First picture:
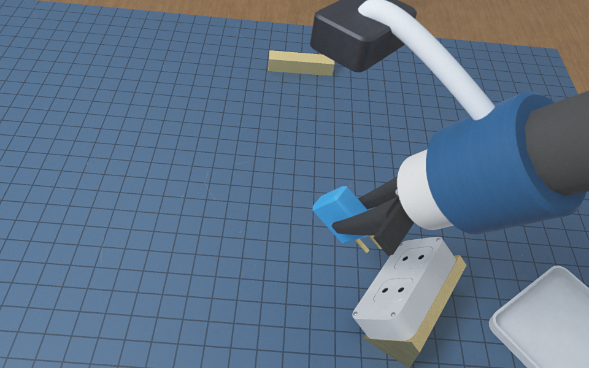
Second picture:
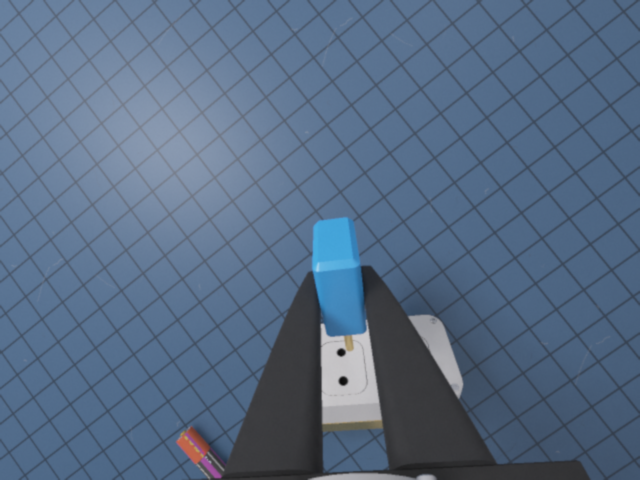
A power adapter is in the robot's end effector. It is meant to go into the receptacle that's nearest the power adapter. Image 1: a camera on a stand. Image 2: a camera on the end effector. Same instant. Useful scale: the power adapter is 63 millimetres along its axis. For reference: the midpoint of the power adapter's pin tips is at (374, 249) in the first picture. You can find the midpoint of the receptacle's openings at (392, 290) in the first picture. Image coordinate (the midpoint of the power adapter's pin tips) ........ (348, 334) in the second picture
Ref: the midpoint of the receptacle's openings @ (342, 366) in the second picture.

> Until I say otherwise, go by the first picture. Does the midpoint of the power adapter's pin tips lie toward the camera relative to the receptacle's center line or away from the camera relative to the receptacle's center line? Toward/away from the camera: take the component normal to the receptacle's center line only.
Away
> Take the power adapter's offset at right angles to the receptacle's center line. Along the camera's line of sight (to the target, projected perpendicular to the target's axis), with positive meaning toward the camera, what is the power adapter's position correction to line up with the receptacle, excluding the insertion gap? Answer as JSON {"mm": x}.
{"mm": 1.2}
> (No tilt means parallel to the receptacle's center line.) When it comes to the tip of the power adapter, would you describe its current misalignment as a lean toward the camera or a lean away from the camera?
Toward
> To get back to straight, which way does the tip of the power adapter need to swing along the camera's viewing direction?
Away from the camera
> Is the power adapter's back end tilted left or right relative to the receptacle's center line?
Left
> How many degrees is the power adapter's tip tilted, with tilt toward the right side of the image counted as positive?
5.3°
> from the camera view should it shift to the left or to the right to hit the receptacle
to the left
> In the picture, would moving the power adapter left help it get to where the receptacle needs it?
Yes
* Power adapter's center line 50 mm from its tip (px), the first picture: (337, 207)
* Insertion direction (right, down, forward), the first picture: [0.58, 0.77, 0.26]
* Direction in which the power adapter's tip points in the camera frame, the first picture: [0.66, 0.74, 0.17]
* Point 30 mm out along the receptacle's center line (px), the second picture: (337, 340)
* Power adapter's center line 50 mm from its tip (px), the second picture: (337, 261)
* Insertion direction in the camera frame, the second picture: [0.14, 0.75, 0.65]
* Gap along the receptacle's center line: 0.0414 m
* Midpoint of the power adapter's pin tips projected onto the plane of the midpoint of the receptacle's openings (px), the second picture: (353, 371)
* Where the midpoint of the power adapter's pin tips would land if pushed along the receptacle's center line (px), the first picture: (399, 284)
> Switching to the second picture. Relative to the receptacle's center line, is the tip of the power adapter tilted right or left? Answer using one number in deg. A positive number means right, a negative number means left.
0.3
